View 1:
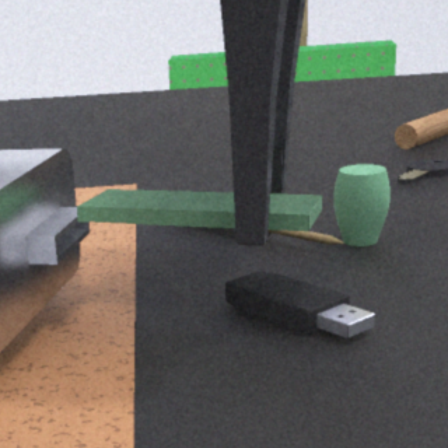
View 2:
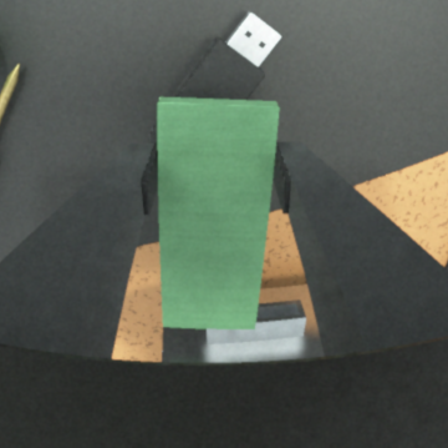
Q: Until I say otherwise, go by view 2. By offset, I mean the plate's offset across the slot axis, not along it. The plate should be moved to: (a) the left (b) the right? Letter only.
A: b
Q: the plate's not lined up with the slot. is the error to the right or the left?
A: to the left
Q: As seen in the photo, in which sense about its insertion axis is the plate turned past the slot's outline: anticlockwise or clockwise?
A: clockwise
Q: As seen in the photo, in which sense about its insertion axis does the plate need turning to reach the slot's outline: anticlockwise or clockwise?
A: anticlockwise
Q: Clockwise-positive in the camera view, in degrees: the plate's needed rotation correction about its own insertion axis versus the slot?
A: -4°
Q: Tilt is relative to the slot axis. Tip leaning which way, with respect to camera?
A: Toward the camera.
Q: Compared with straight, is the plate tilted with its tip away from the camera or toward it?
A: It's tilted with its tip toward the camera.
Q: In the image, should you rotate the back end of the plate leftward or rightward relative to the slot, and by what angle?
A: Leftward, 3°
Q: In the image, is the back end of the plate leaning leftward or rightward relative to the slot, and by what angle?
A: Rightward, 3°
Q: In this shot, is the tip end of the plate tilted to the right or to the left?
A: It's tilted to the left.
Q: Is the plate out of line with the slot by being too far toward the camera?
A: Yes
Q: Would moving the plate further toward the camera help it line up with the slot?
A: No
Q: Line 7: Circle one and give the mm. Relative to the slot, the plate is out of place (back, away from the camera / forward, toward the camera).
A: Forward, toward the camera, 7 mm
